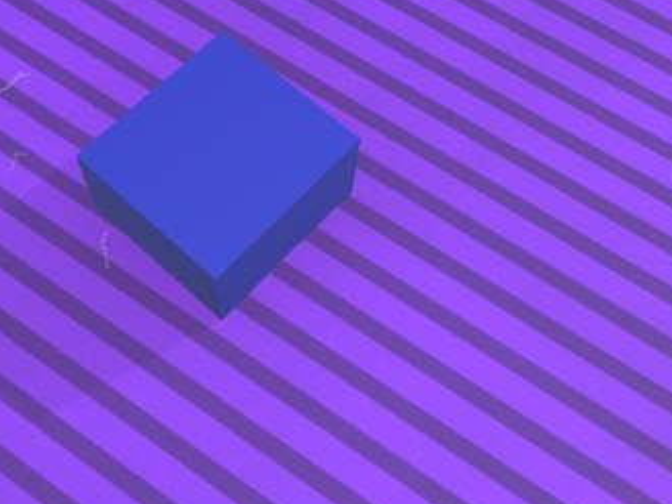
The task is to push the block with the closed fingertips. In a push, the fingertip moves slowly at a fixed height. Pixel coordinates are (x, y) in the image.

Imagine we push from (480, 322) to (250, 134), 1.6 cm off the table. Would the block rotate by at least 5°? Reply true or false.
true
